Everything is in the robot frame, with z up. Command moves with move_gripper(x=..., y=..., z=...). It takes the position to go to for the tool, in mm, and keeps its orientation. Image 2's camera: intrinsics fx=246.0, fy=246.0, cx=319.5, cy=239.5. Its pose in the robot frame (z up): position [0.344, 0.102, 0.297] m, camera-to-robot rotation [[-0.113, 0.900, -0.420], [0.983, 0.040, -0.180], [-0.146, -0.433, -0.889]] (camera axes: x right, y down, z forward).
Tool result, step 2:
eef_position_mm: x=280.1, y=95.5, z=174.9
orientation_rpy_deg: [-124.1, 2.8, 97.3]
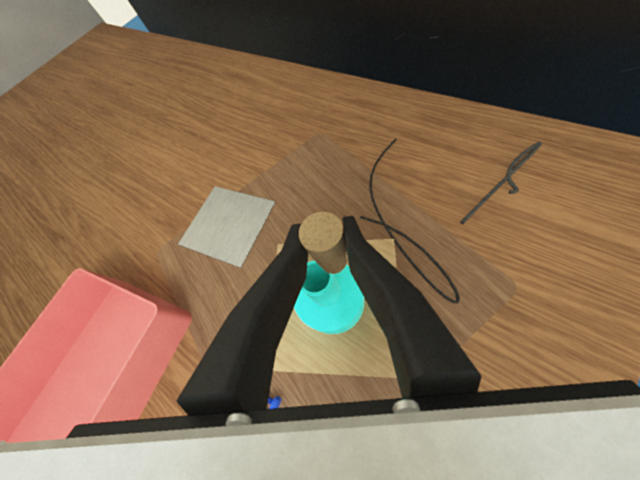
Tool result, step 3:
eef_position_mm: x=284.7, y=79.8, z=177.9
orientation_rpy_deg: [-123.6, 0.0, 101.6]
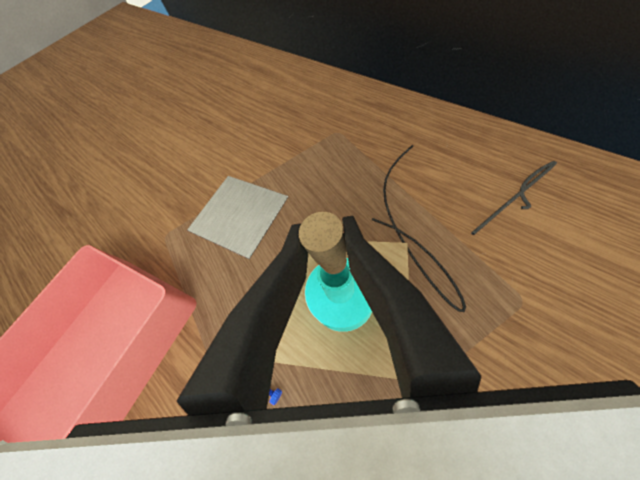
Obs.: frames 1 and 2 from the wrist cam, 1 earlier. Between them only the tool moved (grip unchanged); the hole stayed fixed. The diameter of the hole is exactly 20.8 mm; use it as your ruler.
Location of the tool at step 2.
x=280.1, y=95.5, z=174.9
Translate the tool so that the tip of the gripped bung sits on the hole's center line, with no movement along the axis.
move_gripper(x=286.2, y=78.7, z=177.9)
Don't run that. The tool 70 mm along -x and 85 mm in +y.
move_gripper(x=214.7, y=164.8, z=177.9)
